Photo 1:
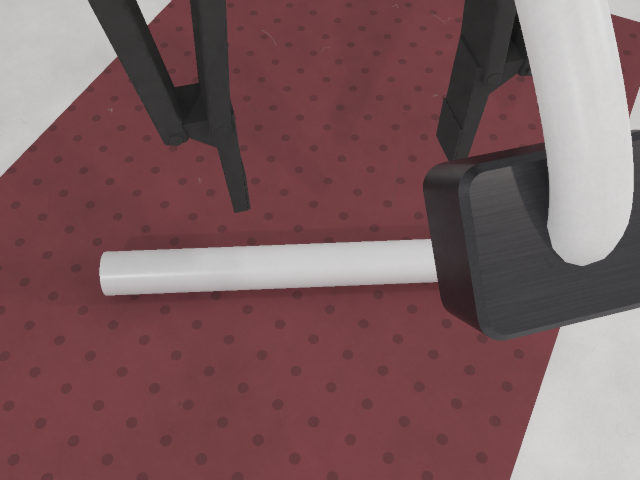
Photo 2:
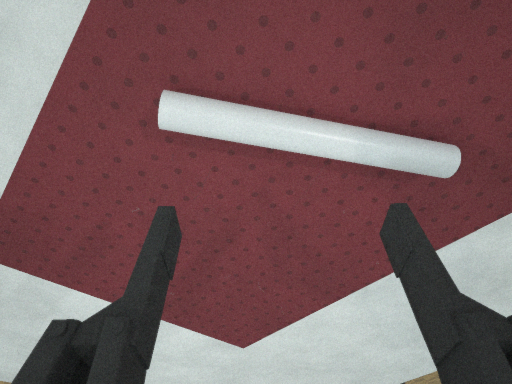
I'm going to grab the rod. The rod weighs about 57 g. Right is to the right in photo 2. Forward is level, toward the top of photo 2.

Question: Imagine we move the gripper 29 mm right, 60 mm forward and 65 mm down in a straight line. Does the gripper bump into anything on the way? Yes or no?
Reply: No
